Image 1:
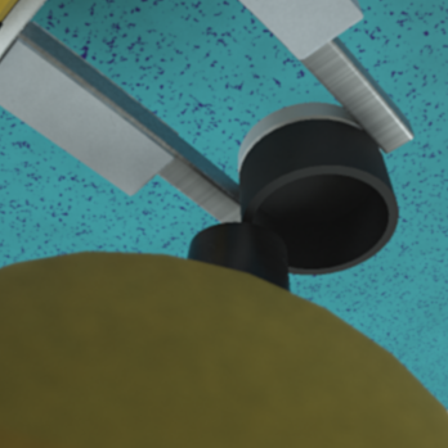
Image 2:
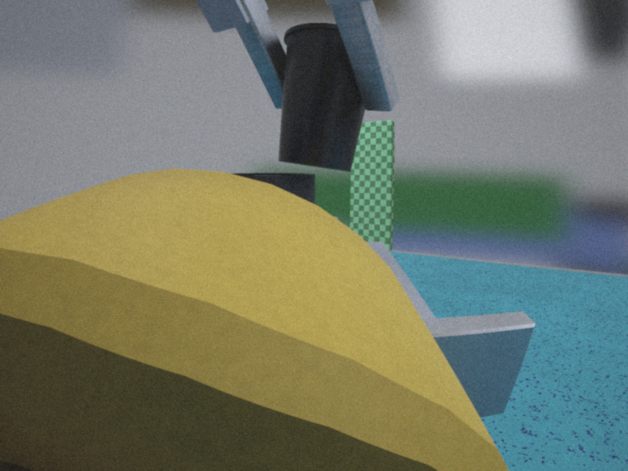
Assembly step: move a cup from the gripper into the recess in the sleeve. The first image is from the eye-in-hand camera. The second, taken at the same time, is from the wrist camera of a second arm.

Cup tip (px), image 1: [237, 252]
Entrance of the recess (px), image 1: [321, 225]
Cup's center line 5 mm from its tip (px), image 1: [237, 266]
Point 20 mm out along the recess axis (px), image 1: [330, 277]
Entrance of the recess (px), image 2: [261, 173]
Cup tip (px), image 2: [314, 166]
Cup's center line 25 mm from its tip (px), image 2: [323, 105]
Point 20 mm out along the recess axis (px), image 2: [261, 128]
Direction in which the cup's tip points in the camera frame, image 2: [-0.15, 0.97, 0.17]
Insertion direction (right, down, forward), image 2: [-0.01, 0.98, 0.19]
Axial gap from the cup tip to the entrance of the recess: 0.3 cm
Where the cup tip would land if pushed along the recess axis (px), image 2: [314, 174]
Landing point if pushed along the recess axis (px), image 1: [237, 243]
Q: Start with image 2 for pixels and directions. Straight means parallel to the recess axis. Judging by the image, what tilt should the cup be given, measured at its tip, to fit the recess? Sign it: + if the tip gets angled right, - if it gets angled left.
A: 7.8°
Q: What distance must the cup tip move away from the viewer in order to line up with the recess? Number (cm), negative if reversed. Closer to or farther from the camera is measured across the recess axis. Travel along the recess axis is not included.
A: +1.3
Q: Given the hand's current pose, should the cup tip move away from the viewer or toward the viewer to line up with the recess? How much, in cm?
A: 1.3 cm away
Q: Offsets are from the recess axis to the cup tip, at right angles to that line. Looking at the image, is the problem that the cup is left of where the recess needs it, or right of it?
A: It's right of it.
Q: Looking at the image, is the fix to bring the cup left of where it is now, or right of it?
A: The fix is to bring it left.
